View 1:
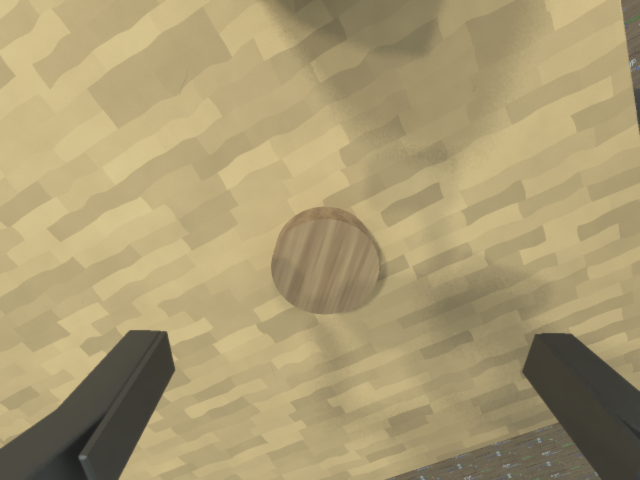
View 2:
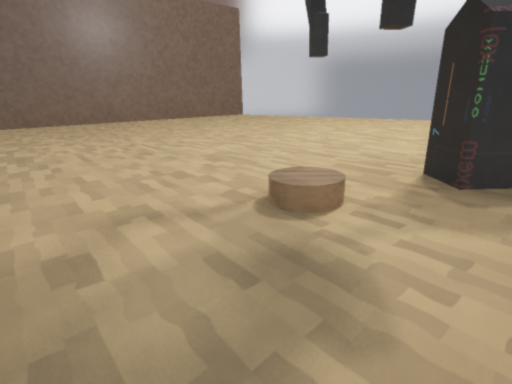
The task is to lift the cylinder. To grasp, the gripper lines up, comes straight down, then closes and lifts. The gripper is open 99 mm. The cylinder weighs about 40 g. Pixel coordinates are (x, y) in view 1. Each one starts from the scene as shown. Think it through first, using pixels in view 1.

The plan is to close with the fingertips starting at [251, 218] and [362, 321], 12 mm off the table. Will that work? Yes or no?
Way in: clear.
The fingers overlap it by 10 mm from their tips.
Width at the pads: 61 mm
Once gripped, the pads press on it about 10° from head-on.
Weight: about 40 g
Center of mass: [324, 261], 12 mm horizontally from the middle of where it's gripped
The pads can hold that.
Answer: Yes

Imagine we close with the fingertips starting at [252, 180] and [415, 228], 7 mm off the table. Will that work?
Way in: clear.
The fingers overlap it by 14 mm from their tips.
They only catch its edge, so the first finger pushes it aside.
Answer: No
